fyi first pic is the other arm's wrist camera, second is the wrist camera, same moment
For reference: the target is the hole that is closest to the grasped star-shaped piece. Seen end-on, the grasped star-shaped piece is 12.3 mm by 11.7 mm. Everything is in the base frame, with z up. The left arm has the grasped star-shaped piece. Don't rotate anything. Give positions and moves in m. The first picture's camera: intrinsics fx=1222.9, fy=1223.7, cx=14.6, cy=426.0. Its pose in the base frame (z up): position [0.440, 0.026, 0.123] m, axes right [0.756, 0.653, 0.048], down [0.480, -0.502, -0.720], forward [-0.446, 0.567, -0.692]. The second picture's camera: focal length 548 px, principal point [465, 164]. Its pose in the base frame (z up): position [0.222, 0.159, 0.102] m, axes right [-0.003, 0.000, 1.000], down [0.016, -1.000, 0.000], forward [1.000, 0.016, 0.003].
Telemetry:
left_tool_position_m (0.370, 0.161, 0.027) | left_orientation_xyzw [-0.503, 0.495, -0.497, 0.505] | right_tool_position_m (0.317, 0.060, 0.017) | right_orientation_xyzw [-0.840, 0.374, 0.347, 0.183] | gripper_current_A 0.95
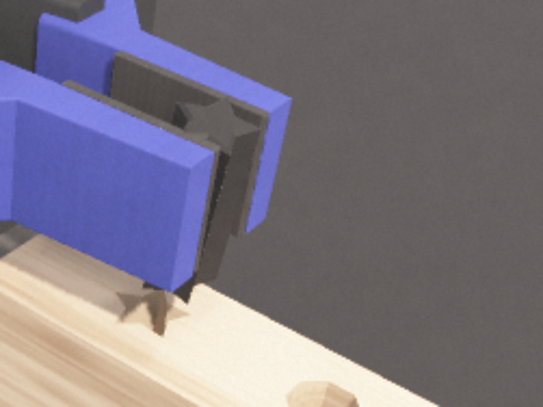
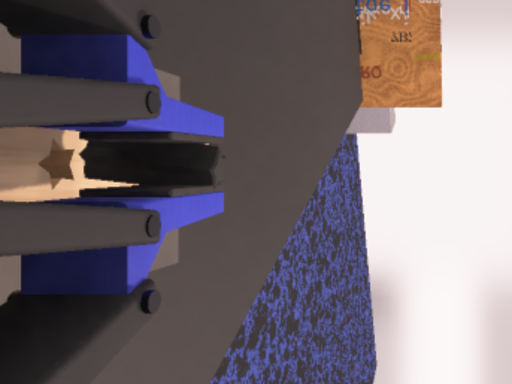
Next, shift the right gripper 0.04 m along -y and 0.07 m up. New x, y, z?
(0.317, 0.020, 0.087)
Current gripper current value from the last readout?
0.95 A
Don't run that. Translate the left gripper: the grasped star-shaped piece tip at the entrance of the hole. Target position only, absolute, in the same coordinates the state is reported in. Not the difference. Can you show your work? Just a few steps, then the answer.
Now at (0.370, 0.161, 0.027)
Move by (-0.002, -0.003, -0.006)
x: 0.370 - 0.002 = 0.368
y: 0.161 - 0.003 = 0.158
z: 0.027 - 0.006 = 0.021
Answer: (0.368, 0.158, 0.021)
